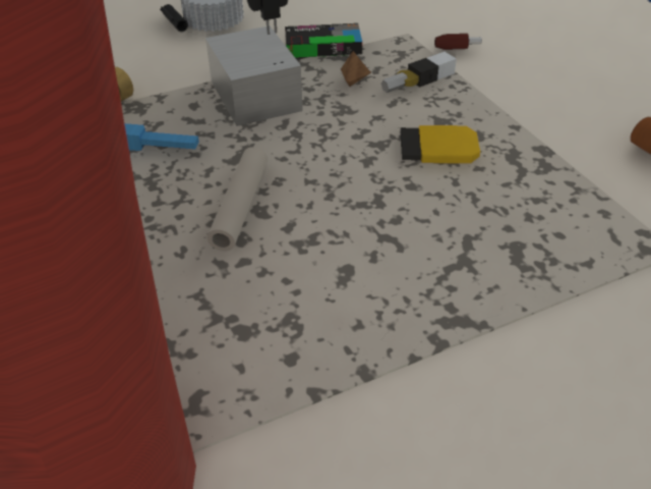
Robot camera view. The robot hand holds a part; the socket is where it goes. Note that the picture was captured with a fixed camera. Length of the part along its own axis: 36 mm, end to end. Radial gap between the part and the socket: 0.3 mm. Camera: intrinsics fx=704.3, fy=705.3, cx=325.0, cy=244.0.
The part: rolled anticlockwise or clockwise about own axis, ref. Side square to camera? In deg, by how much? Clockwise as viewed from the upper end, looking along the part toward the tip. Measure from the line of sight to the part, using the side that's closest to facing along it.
Hard to tell from this view: probably between 21.0° clockwise and 25.0° anticlockwise. A closer look or another angle would help.
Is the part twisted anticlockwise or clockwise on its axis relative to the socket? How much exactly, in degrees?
Unclear from this view: probably between 26.0° clockwise and 21.0° anticlockwise. A closer look or another angle would help.
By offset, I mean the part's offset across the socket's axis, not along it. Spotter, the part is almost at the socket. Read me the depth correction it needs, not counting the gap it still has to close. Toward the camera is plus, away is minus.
+2.8 mm
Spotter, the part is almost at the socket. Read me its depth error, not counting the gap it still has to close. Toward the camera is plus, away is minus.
-2.8 mm
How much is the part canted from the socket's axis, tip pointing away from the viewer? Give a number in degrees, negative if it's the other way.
-2.2
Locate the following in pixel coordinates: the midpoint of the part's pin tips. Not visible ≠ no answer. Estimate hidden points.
(272, 33)
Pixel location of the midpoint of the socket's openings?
(278, 62)
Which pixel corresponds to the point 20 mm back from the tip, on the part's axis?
(269, 3)
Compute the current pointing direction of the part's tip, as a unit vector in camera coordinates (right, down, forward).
[0.03, 0.76, 0.65]
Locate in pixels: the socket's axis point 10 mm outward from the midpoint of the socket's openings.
(277, 48)
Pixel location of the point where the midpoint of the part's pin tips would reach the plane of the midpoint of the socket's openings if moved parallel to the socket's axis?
(274, 60)
